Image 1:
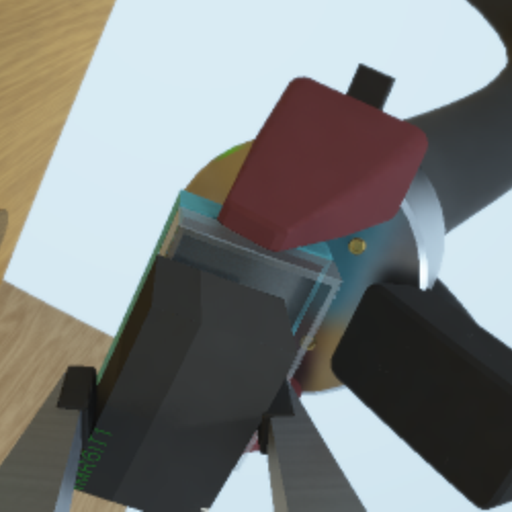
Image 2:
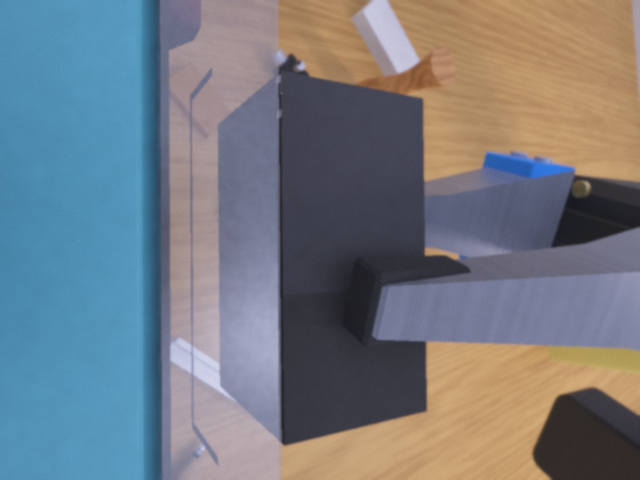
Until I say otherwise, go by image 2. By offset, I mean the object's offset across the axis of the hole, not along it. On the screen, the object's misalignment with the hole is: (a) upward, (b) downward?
(a) upward
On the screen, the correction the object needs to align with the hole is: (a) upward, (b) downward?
(b) downward
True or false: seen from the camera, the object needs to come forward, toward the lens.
True
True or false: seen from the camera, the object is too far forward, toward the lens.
False
